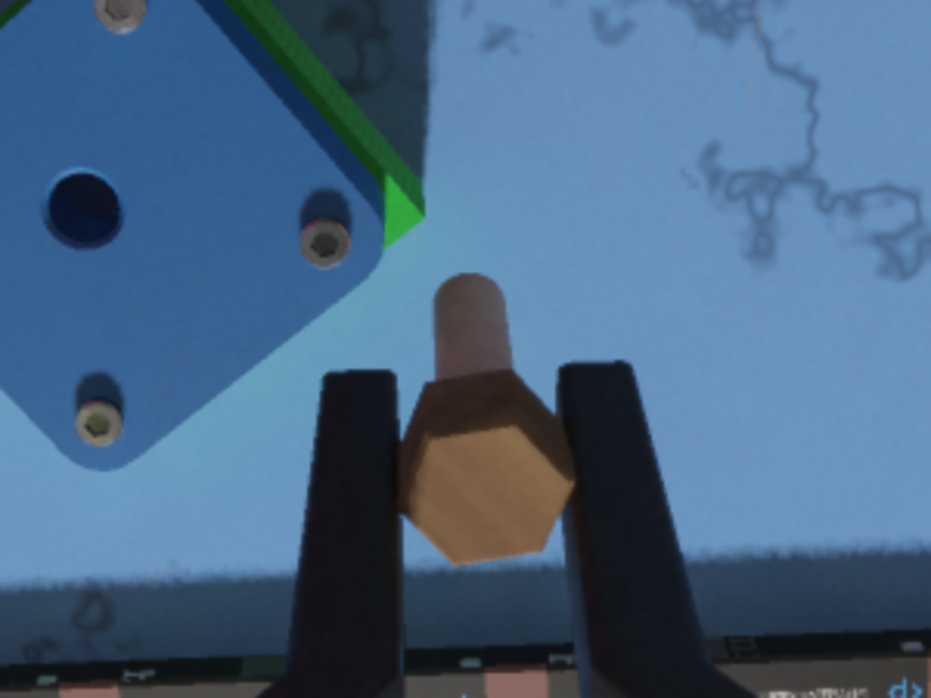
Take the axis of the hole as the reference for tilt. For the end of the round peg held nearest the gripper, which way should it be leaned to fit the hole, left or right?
left
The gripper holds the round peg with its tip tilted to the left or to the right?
The tip is tilted to the left.
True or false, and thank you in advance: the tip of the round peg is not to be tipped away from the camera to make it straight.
False
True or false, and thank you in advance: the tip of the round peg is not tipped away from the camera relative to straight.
True
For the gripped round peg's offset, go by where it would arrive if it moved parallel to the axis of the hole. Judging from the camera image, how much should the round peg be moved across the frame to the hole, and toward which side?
37.2 mm toward the left
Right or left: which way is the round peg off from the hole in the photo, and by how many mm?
Right, 37.2 mm
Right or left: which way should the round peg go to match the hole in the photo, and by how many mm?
Left, 37.2 mm
